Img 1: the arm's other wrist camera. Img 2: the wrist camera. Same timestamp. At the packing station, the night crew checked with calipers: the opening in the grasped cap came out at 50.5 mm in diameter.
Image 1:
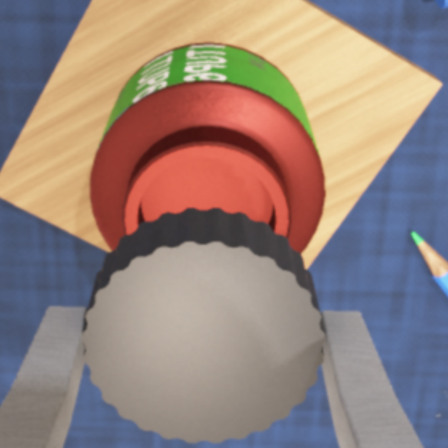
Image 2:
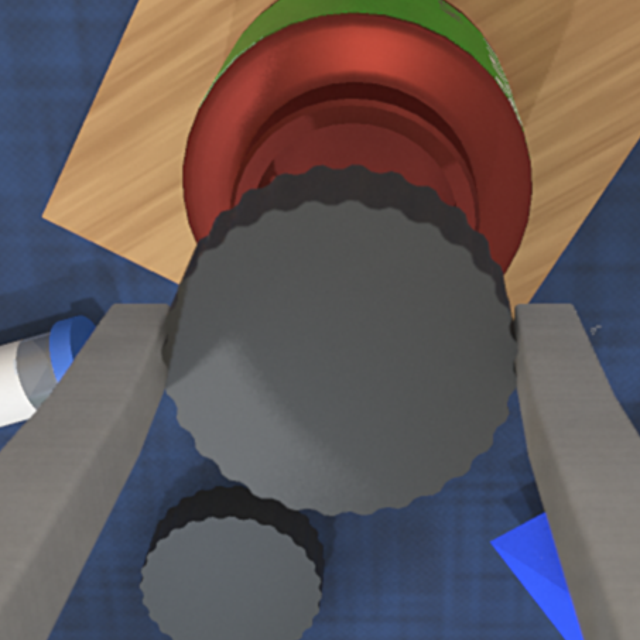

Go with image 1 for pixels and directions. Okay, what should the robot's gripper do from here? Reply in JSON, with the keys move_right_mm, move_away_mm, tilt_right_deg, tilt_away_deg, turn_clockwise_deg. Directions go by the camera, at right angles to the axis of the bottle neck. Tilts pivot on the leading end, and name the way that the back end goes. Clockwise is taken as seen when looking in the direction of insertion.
{"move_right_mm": 0.0, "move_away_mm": 0.0, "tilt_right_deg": 0, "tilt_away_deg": 0, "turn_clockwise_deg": 0}
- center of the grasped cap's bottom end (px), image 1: [204, 307]
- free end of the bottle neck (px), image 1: [206, 221]
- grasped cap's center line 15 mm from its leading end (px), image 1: [203, 344]
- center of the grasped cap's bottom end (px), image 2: [345, 322]
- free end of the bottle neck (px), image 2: [354, 224]
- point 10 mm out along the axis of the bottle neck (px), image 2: [353, 242]
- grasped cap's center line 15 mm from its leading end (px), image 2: [340, 365]
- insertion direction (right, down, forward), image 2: [-0.01, -0.45, 0.89]
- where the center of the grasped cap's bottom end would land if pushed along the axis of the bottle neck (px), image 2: [354, 223]
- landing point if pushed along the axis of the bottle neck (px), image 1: [206, 221]
